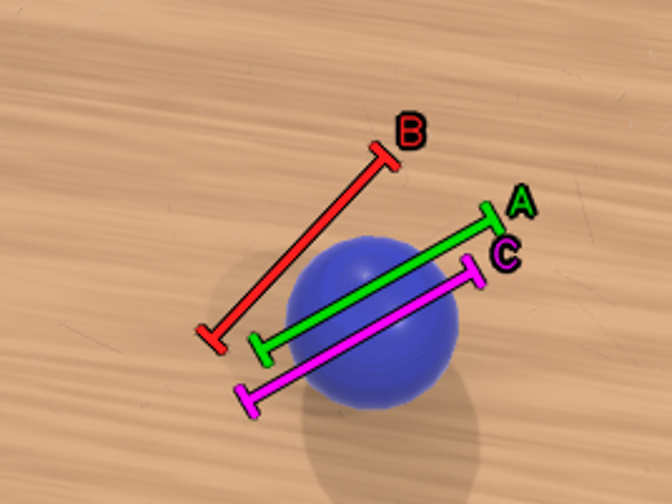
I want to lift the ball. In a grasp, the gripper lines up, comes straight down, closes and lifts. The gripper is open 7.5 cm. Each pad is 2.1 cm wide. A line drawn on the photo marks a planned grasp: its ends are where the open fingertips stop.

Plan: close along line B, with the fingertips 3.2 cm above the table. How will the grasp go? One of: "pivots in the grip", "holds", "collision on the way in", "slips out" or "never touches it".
slips out
